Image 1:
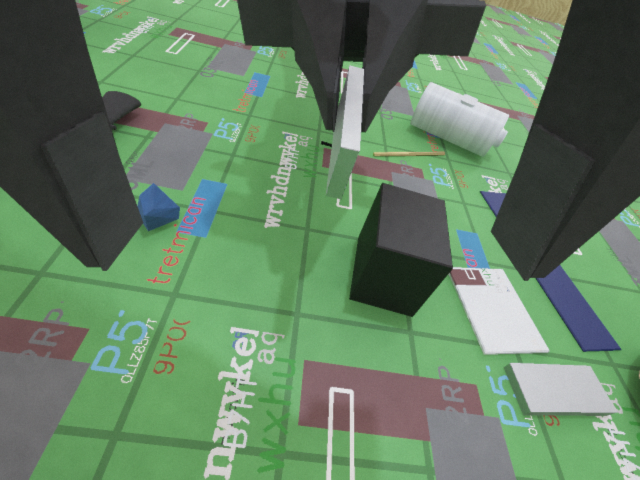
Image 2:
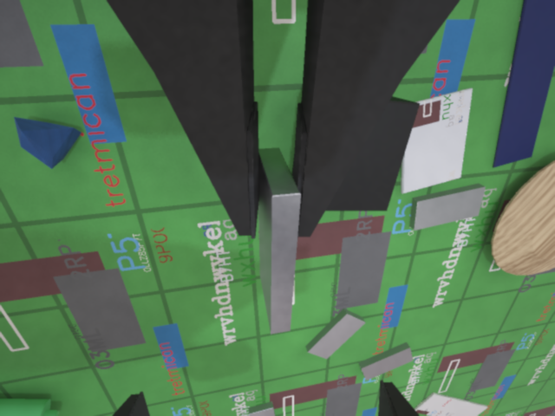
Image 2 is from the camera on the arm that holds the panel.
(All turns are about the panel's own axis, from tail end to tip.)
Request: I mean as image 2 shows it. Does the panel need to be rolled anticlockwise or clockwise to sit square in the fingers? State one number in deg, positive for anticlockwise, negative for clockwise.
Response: -11
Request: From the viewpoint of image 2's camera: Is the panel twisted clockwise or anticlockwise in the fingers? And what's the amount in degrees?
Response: 11° anticlockwise
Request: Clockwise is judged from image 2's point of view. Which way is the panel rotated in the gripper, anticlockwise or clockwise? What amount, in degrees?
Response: 11° anticlockwise
